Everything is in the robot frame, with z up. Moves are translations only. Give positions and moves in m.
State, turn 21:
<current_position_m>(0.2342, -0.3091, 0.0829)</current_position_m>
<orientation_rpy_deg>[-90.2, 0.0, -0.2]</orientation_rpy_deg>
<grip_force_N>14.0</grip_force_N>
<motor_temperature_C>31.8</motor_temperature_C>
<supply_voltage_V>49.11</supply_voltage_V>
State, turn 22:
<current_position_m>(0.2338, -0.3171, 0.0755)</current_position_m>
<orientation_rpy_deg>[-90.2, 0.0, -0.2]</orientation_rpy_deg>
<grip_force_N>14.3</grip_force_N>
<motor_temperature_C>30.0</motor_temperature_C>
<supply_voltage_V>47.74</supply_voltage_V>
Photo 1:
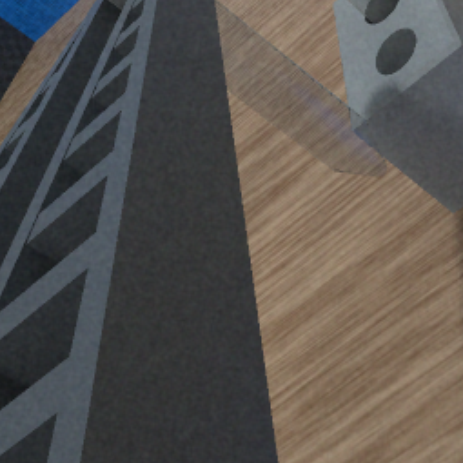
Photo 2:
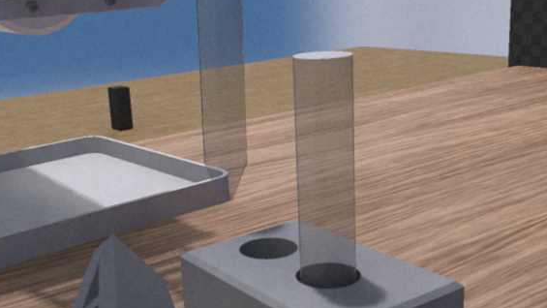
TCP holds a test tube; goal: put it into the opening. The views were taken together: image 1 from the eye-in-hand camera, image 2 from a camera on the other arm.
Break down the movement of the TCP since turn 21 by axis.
(-0.0004, -0.0080, -0.0074)
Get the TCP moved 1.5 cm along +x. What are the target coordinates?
(0.2488, -0.3171, 0.0755)
